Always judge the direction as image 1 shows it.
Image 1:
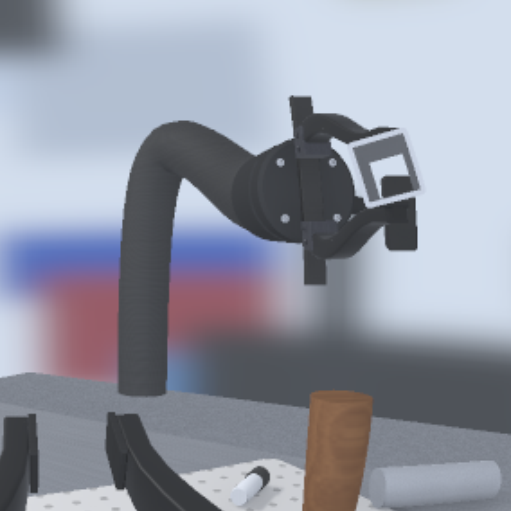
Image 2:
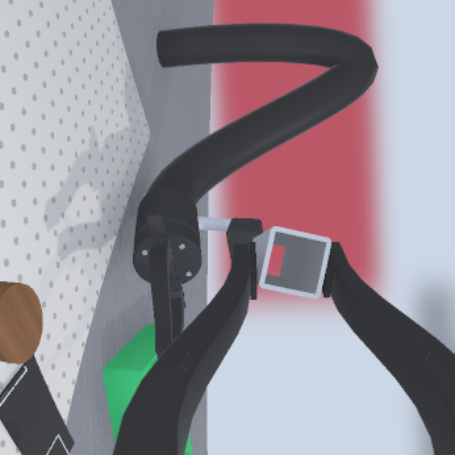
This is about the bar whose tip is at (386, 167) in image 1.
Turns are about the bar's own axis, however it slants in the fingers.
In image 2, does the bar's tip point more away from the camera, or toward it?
Away

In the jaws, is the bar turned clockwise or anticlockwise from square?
Anticlockwise
